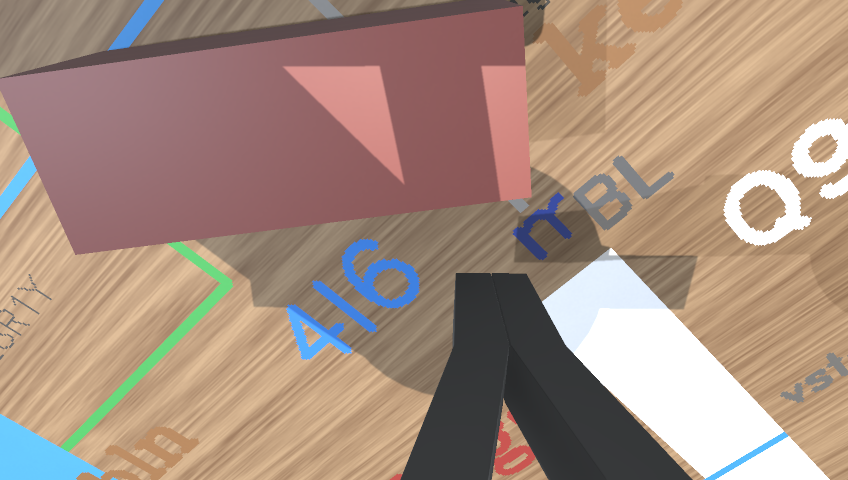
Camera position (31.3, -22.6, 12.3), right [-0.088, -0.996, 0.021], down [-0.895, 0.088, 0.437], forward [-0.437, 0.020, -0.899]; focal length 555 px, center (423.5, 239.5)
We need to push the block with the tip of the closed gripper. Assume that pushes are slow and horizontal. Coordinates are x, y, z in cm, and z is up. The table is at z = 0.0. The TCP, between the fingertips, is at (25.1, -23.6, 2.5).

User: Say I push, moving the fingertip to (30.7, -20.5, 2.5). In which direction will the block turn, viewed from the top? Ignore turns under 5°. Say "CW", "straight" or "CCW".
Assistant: CCW
